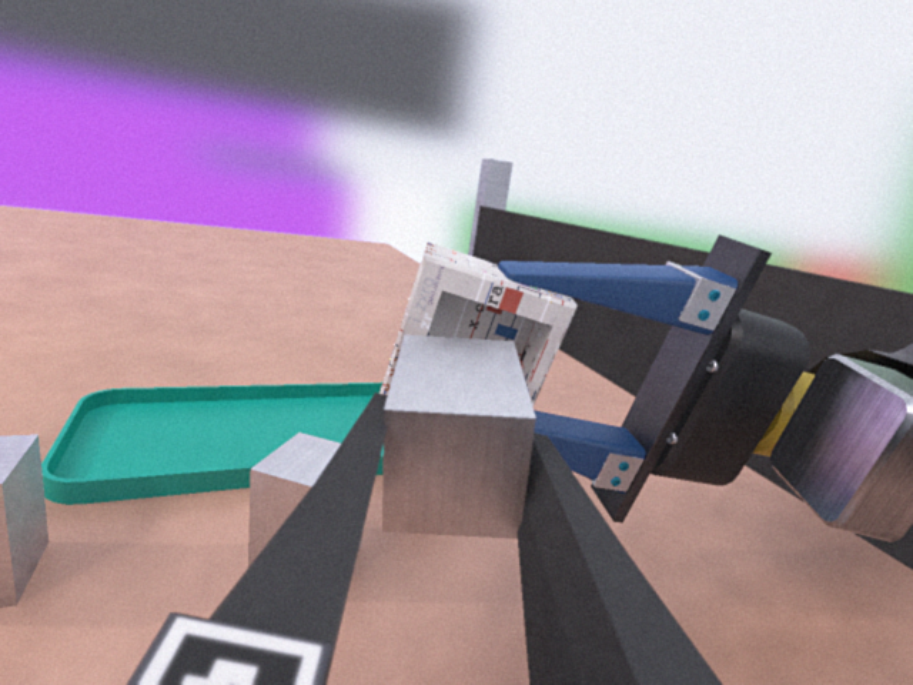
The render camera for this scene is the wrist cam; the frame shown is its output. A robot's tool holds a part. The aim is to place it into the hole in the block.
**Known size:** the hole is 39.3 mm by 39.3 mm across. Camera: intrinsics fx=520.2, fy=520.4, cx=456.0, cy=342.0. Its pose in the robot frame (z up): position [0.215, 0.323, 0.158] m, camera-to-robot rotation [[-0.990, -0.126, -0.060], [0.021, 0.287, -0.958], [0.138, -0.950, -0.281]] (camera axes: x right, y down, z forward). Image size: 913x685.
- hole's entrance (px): (478, 360)
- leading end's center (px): (455, 387)
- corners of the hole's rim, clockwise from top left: (442, 290), (553, 326), (511, 423), (407, 392)
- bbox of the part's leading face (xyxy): [401, 334, 513, 436]
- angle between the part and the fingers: 0°
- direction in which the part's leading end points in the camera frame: [0.00, -0.36, 0.93]
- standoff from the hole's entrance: 11.9 mm
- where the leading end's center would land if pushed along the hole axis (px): (455, 372)

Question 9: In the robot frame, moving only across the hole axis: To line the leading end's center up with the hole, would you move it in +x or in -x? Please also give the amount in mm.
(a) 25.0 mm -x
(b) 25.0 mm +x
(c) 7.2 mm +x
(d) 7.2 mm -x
d

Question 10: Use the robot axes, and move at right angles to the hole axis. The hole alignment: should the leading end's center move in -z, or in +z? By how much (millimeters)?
5.7 mm +z

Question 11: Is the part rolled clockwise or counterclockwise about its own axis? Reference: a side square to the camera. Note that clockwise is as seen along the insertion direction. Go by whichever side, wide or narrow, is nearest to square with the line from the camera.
clockwise

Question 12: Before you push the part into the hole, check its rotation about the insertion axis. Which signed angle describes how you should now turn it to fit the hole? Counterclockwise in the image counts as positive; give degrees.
-15°

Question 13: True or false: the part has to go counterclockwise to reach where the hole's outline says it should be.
False.

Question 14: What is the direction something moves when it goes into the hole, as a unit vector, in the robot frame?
[-0.01, -1.00, 0.08]

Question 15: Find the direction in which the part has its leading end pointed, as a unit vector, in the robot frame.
[-0.01, -1.00, 0.08]

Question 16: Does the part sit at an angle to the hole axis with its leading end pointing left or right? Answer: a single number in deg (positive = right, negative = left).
0

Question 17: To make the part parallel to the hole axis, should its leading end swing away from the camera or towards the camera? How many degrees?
0°

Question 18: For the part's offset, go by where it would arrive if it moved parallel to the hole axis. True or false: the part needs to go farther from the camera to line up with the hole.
False

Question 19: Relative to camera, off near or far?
Far

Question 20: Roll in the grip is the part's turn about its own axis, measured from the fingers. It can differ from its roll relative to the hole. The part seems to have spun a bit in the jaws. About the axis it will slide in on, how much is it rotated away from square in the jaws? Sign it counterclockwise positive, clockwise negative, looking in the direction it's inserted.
12°

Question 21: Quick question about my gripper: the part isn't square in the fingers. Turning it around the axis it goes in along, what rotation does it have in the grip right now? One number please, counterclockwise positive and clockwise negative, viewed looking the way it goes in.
12°

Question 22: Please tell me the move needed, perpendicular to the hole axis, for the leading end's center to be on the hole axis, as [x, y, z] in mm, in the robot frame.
[-7.2, 0.5, 5.7]
